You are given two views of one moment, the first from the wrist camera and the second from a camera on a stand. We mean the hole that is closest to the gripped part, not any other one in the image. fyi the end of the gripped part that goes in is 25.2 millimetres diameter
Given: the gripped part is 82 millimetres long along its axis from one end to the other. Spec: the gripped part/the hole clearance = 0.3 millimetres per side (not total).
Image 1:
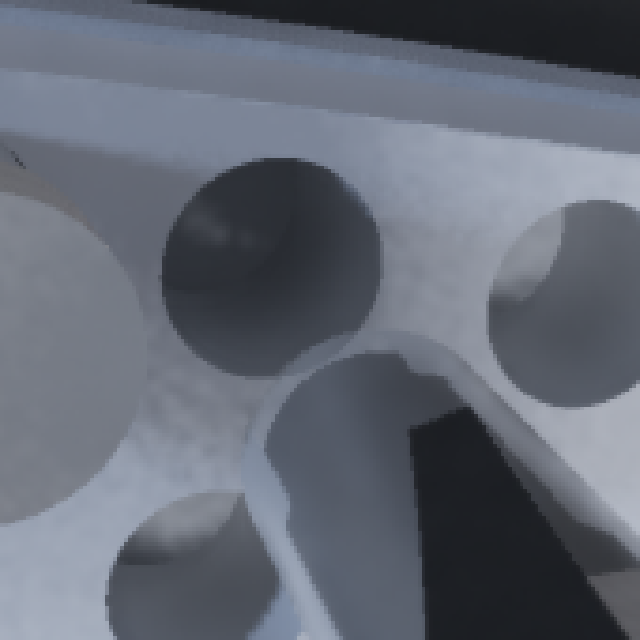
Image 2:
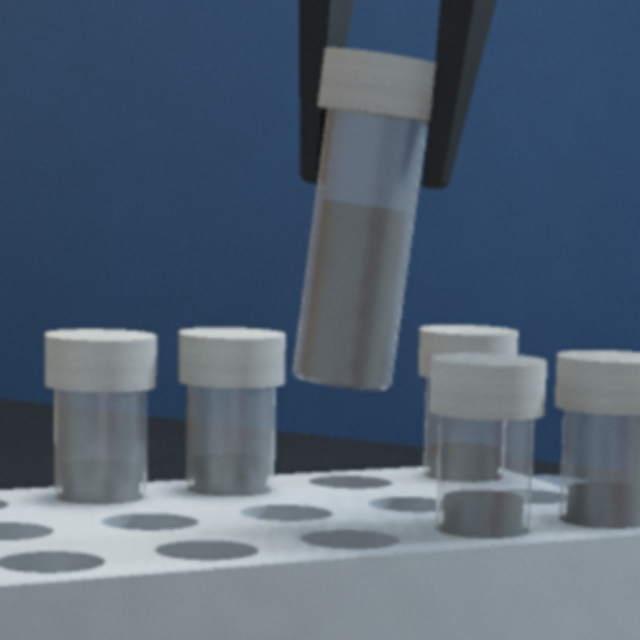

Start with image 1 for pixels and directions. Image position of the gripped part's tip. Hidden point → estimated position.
(371, 456)
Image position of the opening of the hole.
(273, 270)
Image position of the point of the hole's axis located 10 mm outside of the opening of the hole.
(298, 294)
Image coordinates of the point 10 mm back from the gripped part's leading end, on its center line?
(395, 491)
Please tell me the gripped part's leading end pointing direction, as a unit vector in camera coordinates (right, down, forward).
[-0.09, -0.25, 0.96]
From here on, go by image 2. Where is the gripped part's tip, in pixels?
(341, 382)
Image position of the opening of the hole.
(350, 539)
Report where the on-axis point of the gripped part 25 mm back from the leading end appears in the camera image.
(354, 285)
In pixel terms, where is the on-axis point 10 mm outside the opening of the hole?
(351, 501)
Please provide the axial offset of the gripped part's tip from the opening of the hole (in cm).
4.0
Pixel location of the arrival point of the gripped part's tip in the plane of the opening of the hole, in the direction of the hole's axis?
(337, 534)
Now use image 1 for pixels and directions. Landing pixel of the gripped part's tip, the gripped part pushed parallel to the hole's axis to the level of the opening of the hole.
(262, 331)
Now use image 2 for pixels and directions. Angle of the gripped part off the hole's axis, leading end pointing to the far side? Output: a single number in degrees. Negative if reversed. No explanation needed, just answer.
-1
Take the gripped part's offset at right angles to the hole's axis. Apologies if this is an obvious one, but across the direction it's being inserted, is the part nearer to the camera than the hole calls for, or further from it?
further
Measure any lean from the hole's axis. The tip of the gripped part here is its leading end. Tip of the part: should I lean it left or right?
Right.
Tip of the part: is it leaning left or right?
Left.
